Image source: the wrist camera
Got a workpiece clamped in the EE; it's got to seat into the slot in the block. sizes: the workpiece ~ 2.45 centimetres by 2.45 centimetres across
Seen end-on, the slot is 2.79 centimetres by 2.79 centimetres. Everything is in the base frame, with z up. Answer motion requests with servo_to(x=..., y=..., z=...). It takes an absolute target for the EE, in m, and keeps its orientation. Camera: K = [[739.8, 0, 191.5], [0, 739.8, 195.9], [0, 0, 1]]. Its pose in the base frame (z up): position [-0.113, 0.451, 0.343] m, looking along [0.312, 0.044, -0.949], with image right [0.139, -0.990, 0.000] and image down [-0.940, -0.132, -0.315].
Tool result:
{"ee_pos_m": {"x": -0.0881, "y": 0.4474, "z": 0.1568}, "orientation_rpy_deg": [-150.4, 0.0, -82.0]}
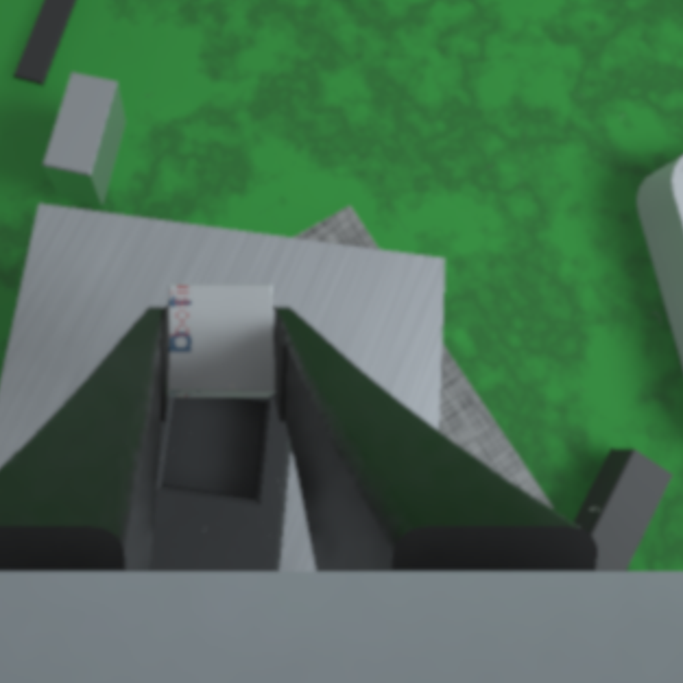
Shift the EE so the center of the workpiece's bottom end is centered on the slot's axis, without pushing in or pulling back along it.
servo_to(x=-0.1113, y=0.4442, z=0.1568)
